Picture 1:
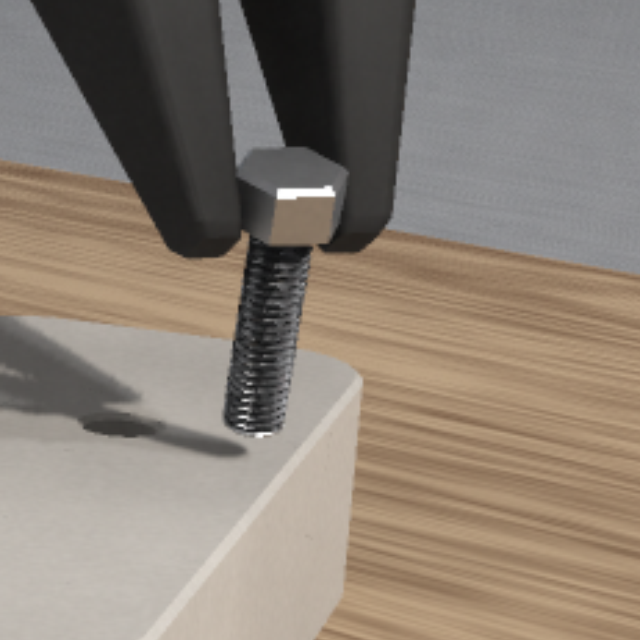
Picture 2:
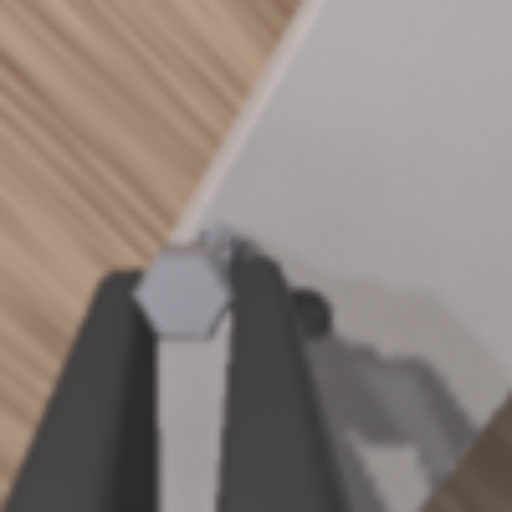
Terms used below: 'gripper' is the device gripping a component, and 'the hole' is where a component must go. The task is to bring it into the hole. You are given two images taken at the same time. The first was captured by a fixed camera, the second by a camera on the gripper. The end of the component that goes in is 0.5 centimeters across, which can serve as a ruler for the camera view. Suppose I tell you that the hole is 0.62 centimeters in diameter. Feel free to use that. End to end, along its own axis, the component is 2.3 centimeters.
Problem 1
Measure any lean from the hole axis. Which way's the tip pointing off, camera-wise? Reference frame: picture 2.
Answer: Away from the camera.

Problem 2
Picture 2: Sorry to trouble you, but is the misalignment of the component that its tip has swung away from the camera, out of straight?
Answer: Yes

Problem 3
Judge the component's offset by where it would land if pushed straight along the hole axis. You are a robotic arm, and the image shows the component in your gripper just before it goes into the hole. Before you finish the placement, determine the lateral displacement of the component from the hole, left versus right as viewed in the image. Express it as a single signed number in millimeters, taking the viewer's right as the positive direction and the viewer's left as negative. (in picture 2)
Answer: -10.4 mm

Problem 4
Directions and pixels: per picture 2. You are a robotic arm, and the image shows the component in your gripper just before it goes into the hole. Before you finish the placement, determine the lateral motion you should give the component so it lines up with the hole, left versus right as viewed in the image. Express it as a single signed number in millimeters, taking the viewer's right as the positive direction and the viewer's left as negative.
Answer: +10.4 mm

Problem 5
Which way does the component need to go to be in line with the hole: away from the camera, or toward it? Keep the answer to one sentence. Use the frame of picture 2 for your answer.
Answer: It needs to go away from the camera.
